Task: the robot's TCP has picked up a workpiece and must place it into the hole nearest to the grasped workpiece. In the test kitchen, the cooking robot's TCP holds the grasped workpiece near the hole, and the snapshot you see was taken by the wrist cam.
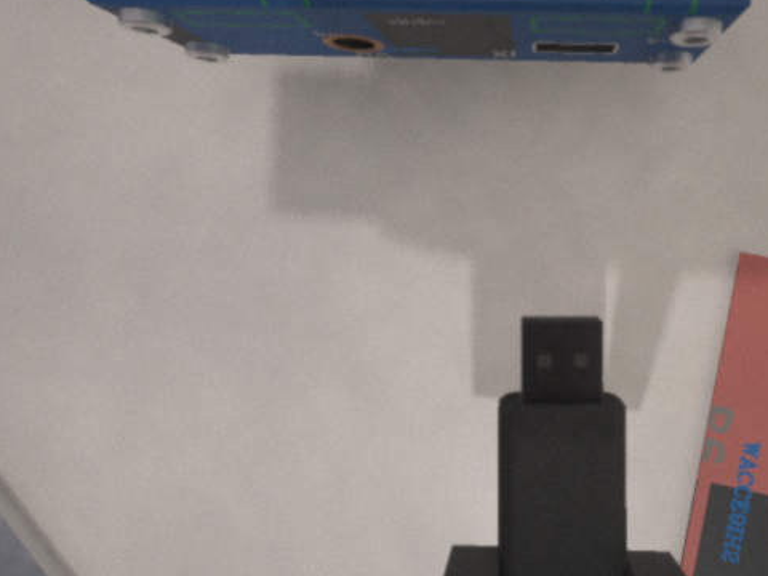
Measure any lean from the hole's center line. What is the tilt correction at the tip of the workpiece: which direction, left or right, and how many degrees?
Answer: Right, 2.1°
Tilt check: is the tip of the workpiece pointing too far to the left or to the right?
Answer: left
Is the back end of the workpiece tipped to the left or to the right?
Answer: right
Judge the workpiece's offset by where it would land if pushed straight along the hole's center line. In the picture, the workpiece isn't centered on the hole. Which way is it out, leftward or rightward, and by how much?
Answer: Leftward, 0.7 mm
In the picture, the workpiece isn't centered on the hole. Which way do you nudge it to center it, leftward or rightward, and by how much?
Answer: Rightward, 0.7 mm
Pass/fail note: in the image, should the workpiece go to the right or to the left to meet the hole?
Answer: To the right
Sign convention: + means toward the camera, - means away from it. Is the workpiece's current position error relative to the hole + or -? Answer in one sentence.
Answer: The error is +.
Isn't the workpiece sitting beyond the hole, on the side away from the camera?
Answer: No
